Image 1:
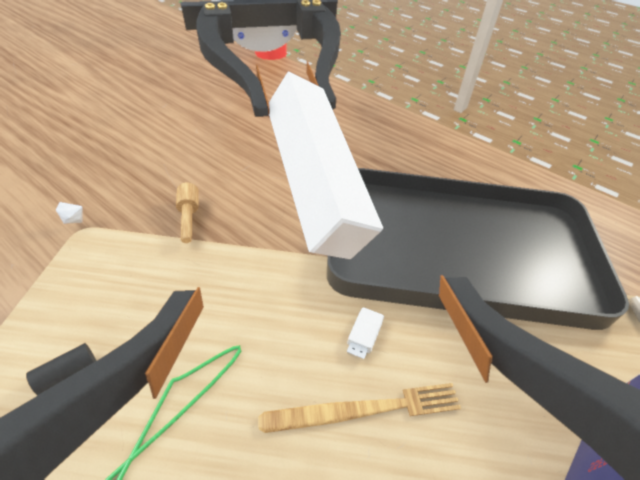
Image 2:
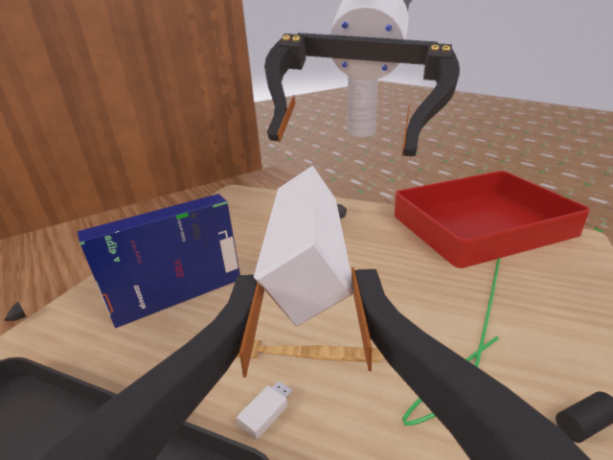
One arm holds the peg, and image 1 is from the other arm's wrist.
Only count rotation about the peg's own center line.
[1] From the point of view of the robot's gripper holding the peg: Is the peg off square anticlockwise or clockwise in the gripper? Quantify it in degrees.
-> Anticlockwise, 31 degrees

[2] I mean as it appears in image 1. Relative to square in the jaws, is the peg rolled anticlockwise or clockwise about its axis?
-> Clockwise

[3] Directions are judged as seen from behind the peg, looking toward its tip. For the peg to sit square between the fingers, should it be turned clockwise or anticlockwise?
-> Clockwise

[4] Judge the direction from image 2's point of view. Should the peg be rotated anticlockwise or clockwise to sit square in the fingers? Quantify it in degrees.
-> Clockwise, 31 degrees
